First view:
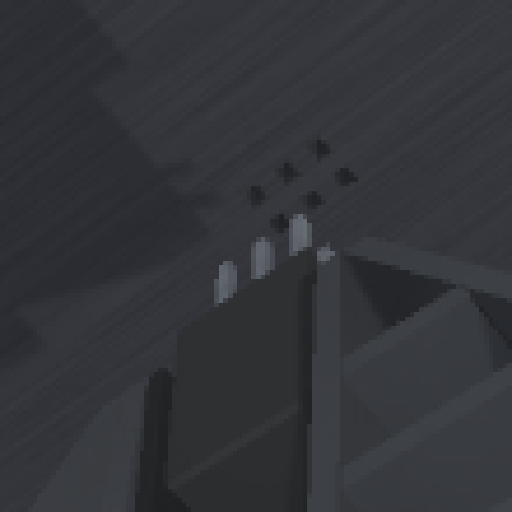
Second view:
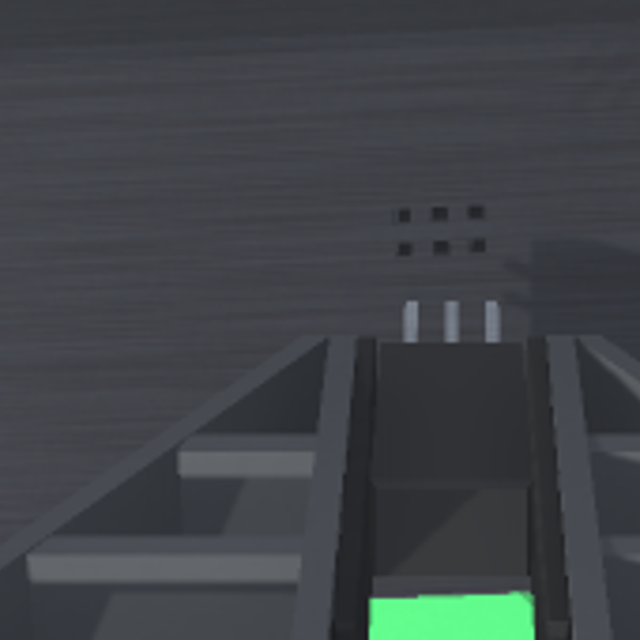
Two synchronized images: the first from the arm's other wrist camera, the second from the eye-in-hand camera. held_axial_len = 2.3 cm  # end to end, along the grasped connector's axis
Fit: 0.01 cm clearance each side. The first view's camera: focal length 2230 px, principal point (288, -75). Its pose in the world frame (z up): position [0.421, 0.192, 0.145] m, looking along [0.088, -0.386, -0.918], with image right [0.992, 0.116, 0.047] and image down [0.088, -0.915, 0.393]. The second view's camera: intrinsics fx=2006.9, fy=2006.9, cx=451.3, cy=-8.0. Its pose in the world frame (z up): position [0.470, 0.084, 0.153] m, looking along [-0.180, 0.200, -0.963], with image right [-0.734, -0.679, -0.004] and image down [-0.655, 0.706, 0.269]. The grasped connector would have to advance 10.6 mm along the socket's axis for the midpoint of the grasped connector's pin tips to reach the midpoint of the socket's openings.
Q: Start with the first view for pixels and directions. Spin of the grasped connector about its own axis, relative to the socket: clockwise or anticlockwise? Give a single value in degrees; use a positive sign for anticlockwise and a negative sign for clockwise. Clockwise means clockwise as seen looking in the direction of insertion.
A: -2.8
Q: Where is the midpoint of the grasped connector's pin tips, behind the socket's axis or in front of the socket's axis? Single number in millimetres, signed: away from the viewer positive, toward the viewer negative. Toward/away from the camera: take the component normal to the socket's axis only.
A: -1
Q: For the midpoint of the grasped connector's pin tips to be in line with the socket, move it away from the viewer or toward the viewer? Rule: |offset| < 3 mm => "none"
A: none
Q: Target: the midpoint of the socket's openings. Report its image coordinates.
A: (299, 187)
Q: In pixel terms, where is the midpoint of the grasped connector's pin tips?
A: (276, 261)
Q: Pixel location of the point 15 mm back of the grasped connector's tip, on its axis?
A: (275, 402)
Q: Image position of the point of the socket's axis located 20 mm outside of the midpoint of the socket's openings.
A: (300, 355)
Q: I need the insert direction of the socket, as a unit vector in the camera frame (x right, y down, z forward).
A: [0.00, -0.34, 0.94]
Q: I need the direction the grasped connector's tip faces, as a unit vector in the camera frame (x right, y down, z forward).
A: [0.00, -0.34, 0.94]
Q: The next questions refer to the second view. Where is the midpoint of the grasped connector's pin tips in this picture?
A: (451, 323)
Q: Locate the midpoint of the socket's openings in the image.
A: (441, 231)
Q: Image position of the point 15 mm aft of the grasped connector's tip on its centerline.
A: (451, 454)
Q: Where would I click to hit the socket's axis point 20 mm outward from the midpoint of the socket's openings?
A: (439, 383)
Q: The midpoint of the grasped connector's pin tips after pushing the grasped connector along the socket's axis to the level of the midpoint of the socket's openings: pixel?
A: (451, 248)
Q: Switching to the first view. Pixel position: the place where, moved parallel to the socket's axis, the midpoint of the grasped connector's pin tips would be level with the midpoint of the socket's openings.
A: (277, 178)
